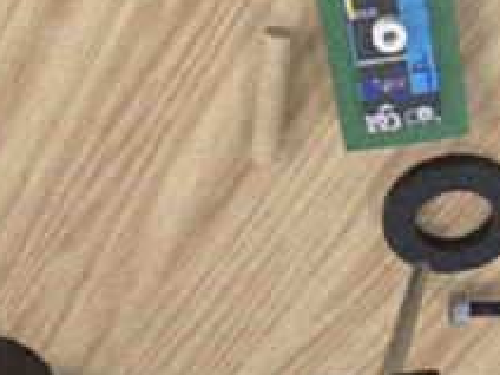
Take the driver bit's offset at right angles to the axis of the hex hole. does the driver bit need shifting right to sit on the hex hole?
no
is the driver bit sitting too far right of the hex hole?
yes
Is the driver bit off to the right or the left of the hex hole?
It's off to the right.
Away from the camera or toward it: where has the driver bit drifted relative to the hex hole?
Away from it
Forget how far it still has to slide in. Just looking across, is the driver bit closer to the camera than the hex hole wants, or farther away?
farther away
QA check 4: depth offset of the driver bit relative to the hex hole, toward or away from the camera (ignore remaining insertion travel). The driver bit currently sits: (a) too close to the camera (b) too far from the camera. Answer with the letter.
b
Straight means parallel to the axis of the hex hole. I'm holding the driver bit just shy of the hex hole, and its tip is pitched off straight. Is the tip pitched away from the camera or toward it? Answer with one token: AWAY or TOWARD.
AWAY
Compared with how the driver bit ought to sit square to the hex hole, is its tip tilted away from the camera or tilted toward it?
Away from the camera
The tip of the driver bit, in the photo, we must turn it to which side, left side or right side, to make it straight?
left
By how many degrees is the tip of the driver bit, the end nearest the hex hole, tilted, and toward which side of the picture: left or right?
11.4° to the right
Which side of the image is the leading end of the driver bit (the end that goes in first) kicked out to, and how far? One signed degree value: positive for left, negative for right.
-11.4°
